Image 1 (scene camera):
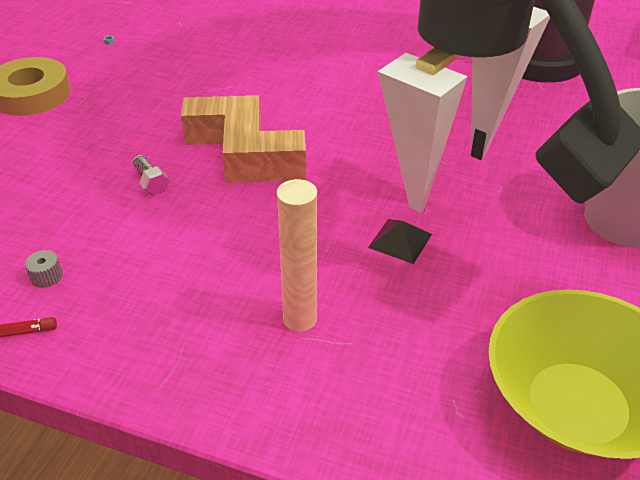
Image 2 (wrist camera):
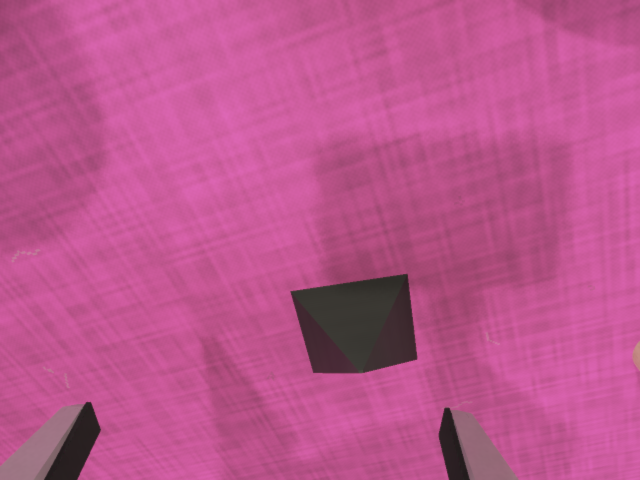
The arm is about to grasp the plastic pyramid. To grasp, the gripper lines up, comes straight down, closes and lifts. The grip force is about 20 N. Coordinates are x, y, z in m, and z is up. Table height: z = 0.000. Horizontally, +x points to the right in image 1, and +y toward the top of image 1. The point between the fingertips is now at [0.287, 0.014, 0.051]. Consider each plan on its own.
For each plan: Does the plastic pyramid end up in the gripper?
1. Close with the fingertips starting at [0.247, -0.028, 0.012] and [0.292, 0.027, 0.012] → No
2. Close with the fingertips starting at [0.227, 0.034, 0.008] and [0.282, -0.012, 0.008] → No
